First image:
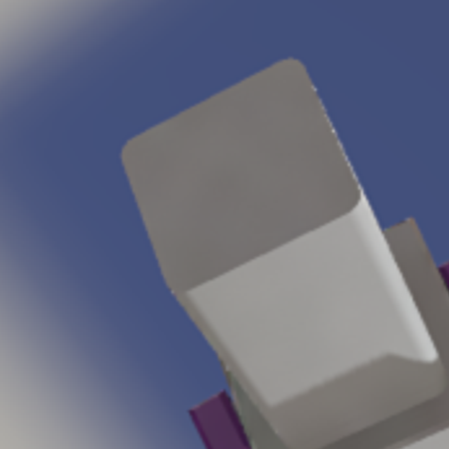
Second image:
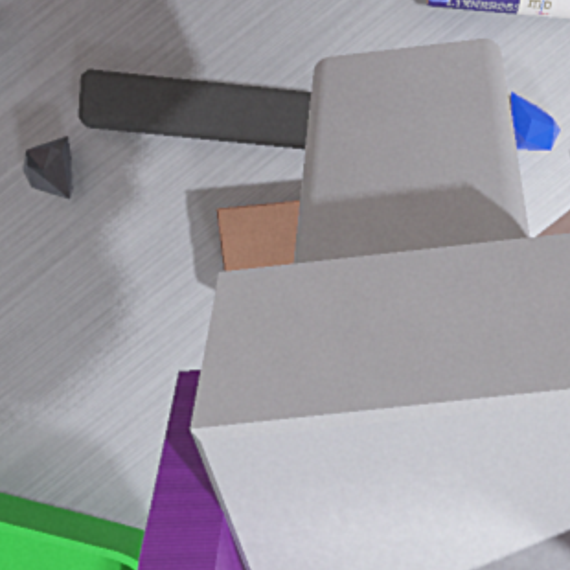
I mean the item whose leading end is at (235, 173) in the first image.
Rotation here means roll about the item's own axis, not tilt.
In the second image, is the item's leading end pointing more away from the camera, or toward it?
Away
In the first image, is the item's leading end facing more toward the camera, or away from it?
Toward
